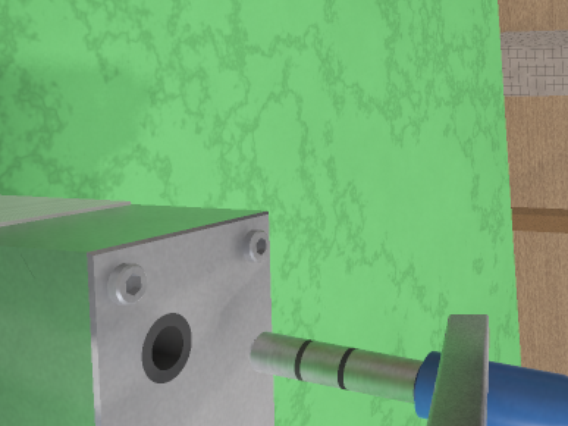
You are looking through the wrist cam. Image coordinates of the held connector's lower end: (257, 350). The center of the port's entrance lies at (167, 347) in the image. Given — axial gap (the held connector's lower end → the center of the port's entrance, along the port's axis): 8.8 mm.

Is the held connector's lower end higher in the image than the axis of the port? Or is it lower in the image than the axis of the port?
Higher
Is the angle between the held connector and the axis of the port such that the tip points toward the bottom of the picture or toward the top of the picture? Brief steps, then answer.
Tip at (257, 350)
50 mm back along its center line: (557, 409)
If it were straight, that would be at (559, 384)
The difference has a component of 25.2 px toward the bottom of the picture
At about 7.36 px/mm, that's 25.2 / 7.36 = 3.4 mm
Its back end leans asin(3.4 / 50) = 4° that way, so its tip points toward the top of the picture
Answer: Up
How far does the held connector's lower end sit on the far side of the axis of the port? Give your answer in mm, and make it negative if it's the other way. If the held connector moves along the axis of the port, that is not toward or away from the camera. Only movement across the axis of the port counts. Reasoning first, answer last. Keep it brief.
Tip at (257, 350), port at (167, 347)
Gap along the axis ≈ 8.8 mm
Pushed straight in, it lands at (211, 345)
Its miss has a component of 42.5 px further from the camera
Scale that way ≈ 4.19 px/mm
Offset = 42.5 / 4.19 = 10.1 mm
Answer: 10.1
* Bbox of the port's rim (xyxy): [151, 325, 183, 370]
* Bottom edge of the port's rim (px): (162, 370)
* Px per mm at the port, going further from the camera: 4.5
